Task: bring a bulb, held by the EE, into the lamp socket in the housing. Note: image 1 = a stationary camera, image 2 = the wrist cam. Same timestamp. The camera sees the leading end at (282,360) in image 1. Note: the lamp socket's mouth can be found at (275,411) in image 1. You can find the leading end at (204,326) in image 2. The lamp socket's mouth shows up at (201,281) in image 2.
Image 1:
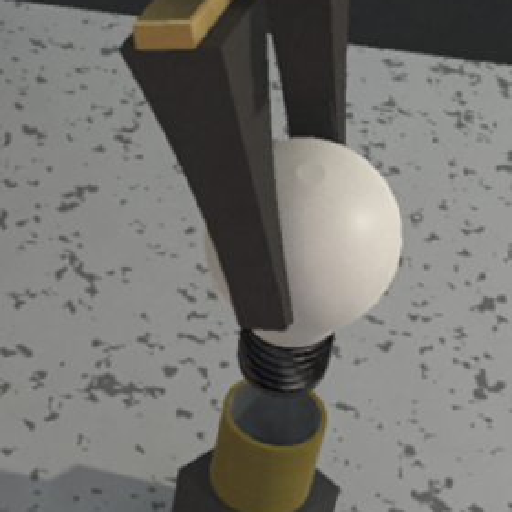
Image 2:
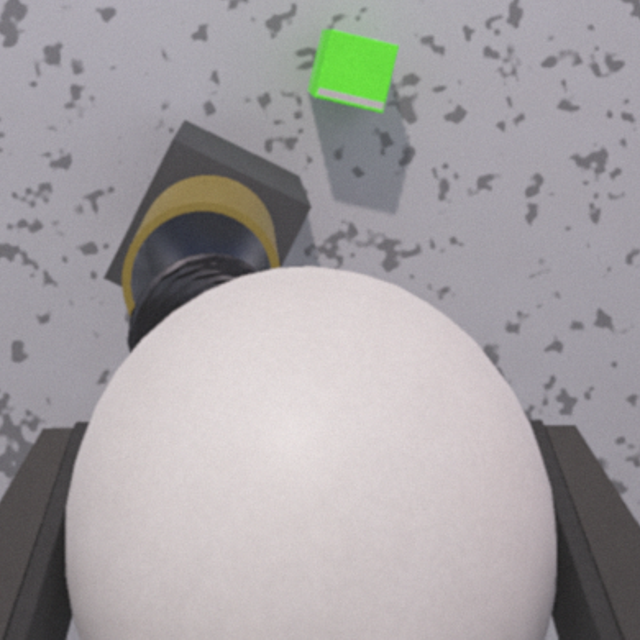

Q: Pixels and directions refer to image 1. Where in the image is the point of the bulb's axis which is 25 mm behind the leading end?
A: (290,309)

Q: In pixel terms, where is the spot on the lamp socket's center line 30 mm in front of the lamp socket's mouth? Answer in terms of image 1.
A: (293,337)

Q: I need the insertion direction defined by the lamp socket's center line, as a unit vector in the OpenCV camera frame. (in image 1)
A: [-0.08, 0.73, 0.68]

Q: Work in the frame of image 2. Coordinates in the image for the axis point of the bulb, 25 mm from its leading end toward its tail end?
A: (239,388)

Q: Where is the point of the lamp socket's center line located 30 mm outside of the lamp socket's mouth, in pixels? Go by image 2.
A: (192,337)

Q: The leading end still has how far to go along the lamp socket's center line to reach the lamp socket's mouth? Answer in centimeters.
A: 2.15 cm

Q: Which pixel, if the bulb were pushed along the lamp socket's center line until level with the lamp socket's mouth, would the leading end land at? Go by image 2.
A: (209,287)

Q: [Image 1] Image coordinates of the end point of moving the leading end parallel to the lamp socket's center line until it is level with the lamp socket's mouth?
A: (269,413)

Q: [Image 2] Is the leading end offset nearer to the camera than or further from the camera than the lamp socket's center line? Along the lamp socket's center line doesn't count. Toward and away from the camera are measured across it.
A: Further
